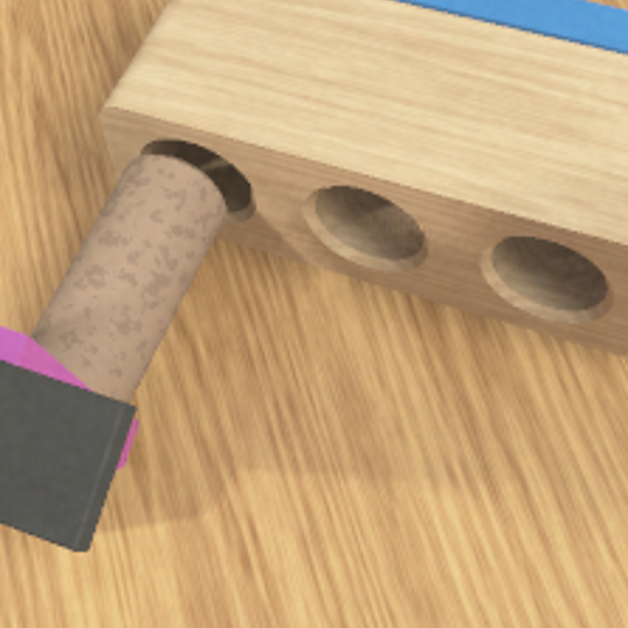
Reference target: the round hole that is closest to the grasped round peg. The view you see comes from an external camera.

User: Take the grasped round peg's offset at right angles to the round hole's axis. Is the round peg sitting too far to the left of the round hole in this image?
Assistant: Yes
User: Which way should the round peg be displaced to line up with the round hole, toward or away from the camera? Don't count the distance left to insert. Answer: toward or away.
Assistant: toward
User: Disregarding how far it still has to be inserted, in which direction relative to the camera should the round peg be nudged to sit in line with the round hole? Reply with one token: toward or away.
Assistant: toward
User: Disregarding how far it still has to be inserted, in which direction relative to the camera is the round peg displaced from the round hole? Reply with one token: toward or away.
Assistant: away
